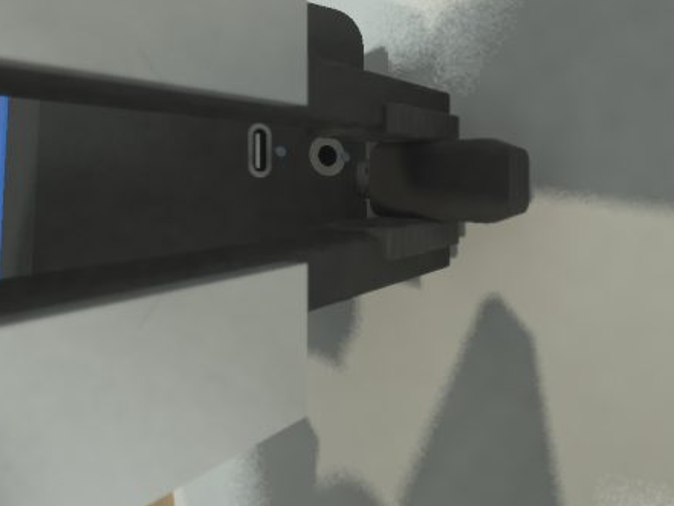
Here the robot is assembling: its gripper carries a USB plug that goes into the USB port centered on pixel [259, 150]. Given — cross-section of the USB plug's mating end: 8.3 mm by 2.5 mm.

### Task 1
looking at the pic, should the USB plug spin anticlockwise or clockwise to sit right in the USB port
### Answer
clockwise

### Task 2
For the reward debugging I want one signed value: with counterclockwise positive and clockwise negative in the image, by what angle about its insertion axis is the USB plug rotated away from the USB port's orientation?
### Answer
3.5°

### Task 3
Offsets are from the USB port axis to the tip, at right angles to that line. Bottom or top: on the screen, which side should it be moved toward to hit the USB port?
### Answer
top

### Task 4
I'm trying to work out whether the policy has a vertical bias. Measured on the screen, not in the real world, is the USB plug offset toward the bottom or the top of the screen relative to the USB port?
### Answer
Bottom

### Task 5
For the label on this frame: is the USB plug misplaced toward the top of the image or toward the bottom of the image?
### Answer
Bottom

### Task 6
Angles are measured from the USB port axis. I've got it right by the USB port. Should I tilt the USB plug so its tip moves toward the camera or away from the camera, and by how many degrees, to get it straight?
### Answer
Tip away from the camera, 4.9°

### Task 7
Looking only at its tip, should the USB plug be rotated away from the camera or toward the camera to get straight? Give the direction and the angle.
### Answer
Away from the camera, 4.9°

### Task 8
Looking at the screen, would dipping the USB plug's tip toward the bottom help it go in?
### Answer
Yes

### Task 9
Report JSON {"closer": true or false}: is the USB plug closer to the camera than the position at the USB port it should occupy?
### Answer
{"closer": false}

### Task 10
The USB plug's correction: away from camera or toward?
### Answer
Toward the camera.
